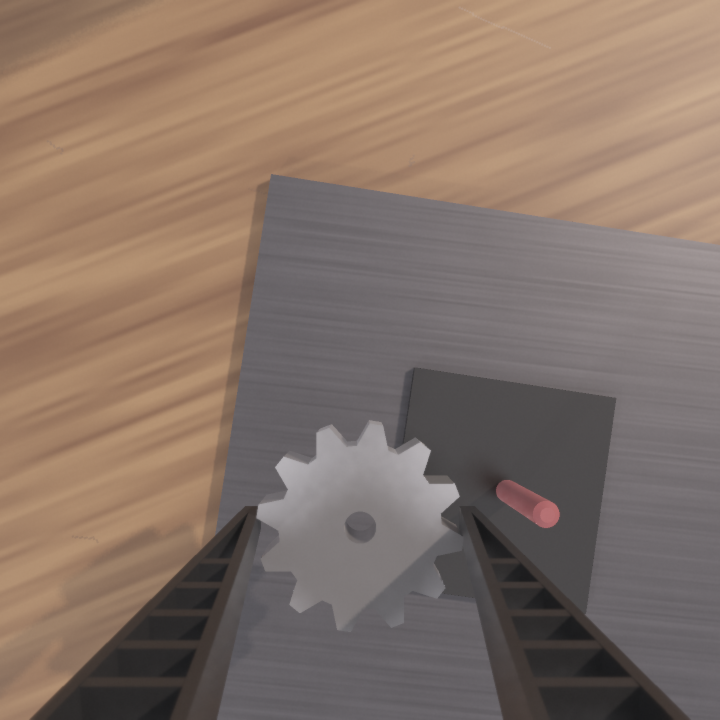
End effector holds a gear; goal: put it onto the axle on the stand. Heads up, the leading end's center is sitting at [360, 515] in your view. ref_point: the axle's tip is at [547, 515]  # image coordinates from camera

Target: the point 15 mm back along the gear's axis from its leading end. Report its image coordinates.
[360, 527]
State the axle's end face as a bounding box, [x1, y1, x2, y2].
[540, 507, 555, 522]
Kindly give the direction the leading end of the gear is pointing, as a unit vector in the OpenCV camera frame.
[0.00, 0.02, 1.00]
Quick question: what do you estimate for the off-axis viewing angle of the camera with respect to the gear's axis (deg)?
8.7 degrees
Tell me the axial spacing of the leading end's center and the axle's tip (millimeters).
8 mm
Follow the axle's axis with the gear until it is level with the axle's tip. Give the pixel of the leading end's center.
[358, 510]
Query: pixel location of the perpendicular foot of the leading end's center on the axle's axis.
[557, 521]
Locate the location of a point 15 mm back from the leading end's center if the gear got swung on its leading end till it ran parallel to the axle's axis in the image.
[363, 527]
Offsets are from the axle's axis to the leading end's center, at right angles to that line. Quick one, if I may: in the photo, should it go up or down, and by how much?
Down, 1 mm
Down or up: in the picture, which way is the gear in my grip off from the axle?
up
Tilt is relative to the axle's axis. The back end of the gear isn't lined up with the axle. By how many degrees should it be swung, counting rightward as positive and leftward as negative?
+2.2°
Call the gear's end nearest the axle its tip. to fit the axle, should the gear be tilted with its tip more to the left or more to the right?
left
